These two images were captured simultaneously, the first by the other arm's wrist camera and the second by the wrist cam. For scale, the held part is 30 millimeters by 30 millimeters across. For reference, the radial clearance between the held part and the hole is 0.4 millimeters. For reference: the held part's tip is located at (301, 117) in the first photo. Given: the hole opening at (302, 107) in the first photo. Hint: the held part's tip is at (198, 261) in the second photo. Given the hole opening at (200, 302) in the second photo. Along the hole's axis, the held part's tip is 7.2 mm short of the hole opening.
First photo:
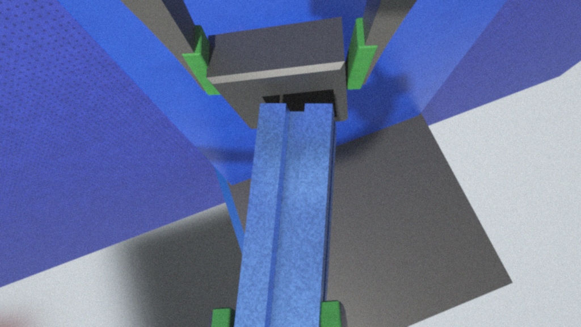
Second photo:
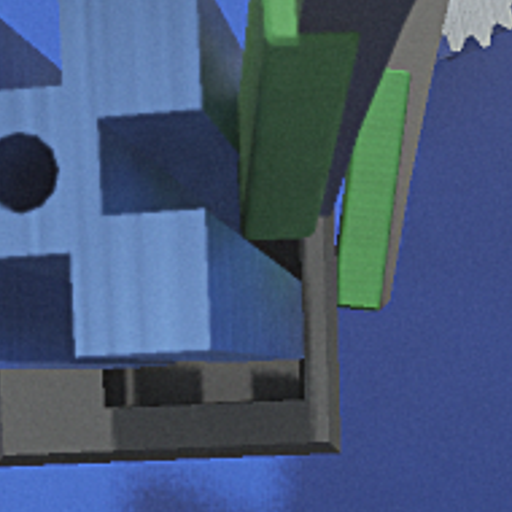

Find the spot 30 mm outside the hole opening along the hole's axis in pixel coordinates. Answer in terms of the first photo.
(304, 169)
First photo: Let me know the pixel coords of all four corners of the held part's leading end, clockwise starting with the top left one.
(260, 103), (332, 103), (336, 129), (276, 128)
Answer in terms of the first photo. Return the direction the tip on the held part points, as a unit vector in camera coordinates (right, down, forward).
[0.09, -0.97, 0.23]
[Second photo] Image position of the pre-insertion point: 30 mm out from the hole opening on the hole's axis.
(195, 292)
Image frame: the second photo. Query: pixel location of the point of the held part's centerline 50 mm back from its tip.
(142, 233)
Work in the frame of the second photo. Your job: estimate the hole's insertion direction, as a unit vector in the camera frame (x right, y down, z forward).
[0.09, -0.13, 0.99]
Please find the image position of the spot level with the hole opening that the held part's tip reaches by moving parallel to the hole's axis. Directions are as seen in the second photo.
(199, 265)
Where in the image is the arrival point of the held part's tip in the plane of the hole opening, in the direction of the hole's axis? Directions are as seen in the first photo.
(300, 102)
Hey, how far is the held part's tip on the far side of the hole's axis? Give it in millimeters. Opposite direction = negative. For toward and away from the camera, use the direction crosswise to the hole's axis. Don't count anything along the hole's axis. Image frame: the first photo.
-6
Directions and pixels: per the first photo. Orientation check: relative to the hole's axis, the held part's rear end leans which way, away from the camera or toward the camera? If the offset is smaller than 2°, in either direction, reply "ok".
ok
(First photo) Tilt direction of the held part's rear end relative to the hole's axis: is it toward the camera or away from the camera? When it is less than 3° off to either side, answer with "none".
none
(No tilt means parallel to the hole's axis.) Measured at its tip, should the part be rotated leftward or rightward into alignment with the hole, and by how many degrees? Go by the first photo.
Leftward, 6.4°
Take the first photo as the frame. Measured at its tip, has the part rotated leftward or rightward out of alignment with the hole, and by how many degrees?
Rightward, 6.4°
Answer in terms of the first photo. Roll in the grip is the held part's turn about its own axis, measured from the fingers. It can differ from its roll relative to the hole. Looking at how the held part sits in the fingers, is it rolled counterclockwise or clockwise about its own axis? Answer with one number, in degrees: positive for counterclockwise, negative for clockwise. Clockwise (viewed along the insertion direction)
0.2
